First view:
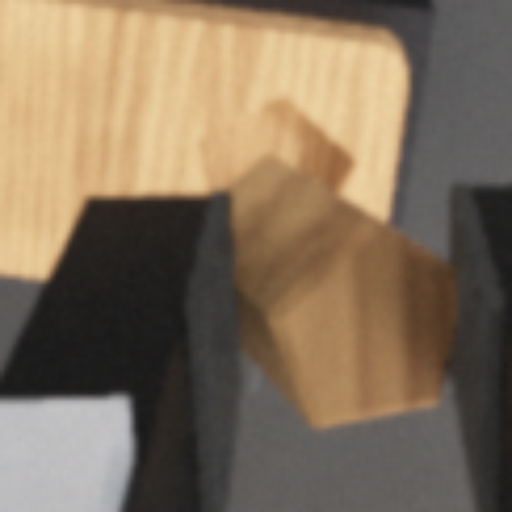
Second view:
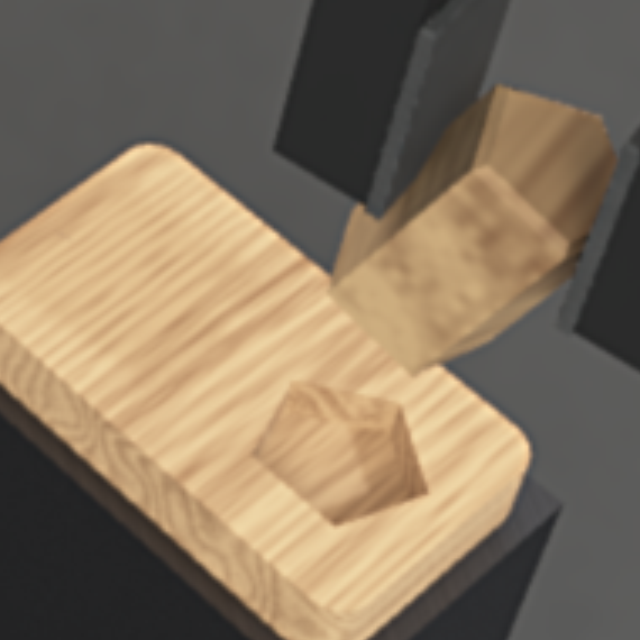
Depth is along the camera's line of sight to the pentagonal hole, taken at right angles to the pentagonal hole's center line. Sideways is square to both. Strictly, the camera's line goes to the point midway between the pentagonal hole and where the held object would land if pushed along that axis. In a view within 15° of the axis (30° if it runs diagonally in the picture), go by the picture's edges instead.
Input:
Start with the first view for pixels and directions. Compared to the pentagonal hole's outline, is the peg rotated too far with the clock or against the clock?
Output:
against

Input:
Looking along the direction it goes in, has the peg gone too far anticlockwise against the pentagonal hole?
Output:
Yes

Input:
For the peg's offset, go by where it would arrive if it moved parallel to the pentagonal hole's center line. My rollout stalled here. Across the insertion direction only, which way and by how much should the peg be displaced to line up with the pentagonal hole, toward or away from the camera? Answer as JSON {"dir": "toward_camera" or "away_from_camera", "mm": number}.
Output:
{"dir": "away_from_camera", "mm": 1.8}

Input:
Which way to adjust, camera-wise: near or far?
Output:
Far.

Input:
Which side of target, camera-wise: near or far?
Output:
Near.

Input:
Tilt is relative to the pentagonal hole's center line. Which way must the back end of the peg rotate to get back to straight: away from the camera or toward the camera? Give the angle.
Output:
Away from the camera, 7°

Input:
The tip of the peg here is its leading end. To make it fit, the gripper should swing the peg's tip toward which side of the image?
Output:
Right

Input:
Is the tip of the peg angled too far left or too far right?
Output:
Too far left

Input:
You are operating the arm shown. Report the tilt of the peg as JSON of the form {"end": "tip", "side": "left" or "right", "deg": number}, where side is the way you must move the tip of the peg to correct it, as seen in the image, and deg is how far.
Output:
{"end": "tip", "side": "right", "deg": 20}
